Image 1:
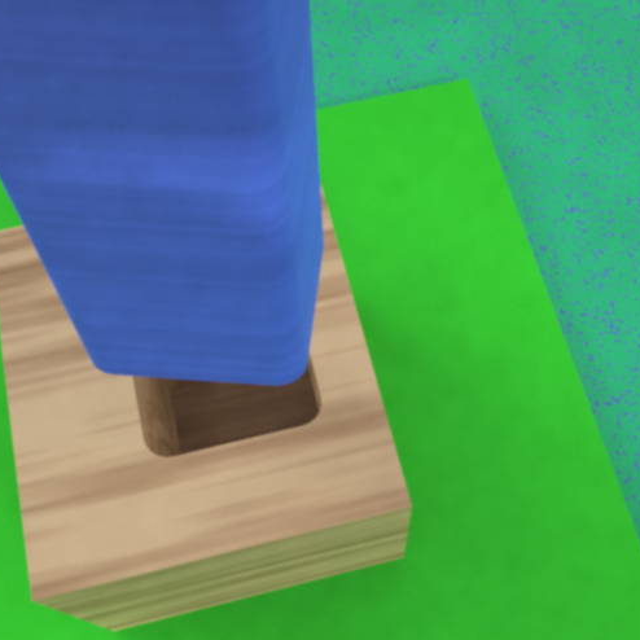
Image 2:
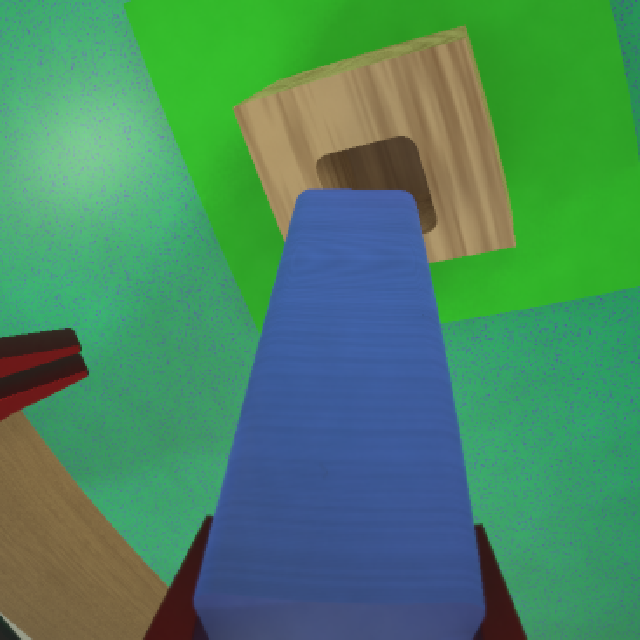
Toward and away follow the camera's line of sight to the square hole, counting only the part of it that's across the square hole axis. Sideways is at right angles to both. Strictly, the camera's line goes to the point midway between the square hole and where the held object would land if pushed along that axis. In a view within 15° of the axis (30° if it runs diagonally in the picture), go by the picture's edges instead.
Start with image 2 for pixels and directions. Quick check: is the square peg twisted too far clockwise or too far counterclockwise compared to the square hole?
clockwise

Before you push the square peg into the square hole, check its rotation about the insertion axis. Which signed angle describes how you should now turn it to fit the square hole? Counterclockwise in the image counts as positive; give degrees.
+19°

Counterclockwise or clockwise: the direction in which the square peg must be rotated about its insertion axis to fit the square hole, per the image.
counterclockwise

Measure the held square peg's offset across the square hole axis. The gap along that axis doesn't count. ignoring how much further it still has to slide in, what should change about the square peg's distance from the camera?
make it closer

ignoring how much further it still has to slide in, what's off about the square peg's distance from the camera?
it's too far

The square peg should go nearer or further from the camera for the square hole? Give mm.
Nearer, 4 mm.

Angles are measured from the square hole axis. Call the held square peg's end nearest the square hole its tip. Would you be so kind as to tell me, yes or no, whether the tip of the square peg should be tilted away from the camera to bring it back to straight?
No

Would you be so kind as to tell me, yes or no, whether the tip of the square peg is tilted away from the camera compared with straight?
Yes

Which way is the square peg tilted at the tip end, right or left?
Left

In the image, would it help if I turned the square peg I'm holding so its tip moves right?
Yes

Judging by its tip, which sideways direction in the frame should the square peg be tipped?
Right
